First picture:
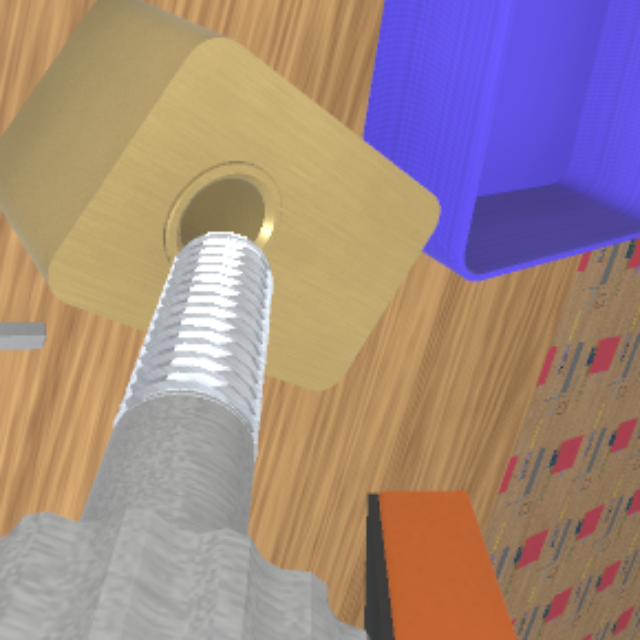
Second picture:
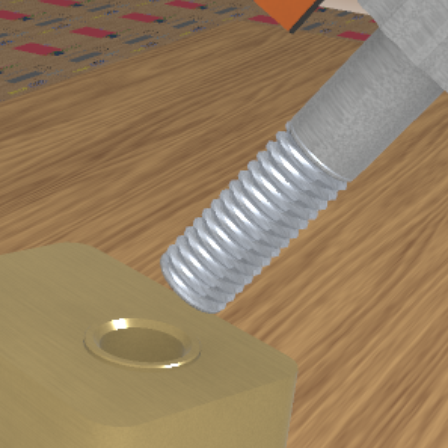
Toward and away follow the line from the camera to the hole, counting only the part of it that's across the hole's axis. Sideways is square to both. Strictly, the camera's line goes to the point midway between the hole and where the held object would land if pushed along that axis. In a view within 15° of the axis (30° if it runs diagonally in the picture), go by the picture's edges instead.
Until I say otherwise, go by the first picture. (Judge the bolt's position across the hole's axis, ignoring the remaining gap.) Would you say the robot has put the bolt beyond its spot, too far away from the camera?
No

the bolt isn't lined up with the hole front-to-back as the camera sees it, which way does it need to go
back, away from the camera

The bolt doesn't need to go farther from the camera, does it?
Yes, it does.

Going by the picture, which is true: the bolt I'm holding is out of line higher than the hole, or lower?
lower

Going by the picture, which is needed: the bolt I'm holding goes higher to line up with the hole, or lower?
higher

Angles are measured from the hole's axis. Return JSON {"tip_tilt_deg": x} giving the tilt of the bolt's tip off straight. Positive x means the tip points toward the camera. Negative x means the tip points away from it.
{"tip_tilt_deg": -25}

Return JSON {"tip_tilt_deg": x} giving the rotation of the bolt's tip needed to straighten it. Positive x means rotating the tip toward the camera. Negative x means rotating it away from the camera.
{"tip_tilt_deg": 25}

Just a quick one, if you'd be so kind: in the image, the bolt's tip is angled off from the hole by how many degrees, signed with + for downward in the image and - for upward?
-25°
